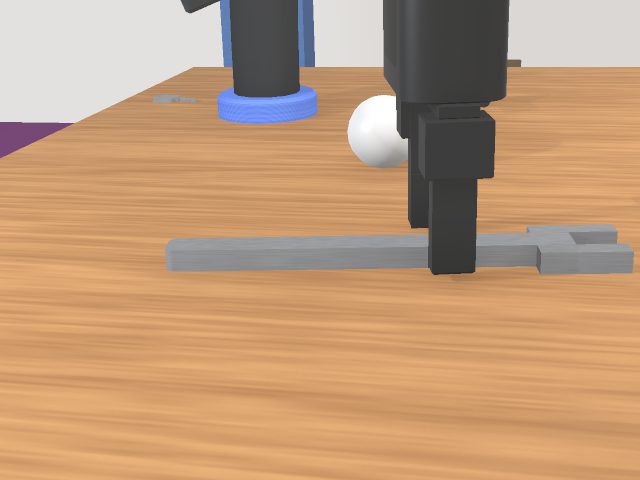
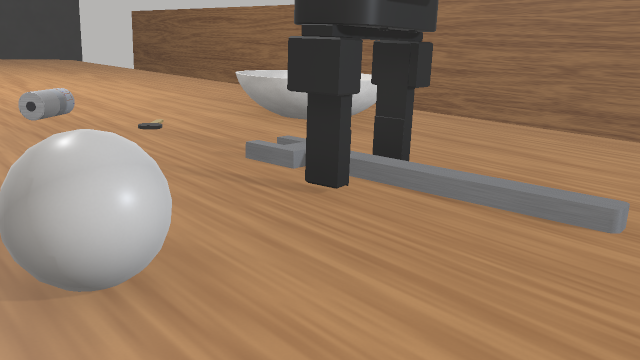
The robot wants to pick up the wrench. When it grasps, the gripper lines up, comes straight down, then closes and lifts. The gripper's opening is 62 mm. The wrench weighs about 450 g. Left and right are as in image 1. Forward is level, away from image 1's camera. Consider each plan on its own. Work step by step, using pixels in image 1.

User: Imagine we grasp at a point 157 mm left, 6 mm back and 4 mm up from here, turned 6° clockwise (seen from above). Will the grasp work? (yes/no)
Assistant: Open fingertips: (121, 272) and (150, 231)
Their height above the table: 8 mm
Way in: clear.
Between the pads: nothing. They close 5 mm to the side of it.
Answer: no

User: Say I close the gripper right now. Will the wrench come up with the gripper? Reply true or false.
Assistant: Open fingertips: (429, 227) and (449, 266)
Their height above the table: 4 mm
Way in: clear.
The fingers overlap it by 7 mm from their tips.
Width at the pads: 18 mm
Once gripped, the pads press on it head-on.
Weight: about 450 g
Center of mass: (413, 251), 15 mm horizontally from the middle of where it's gripped
The pads can hold that.
Answer: true
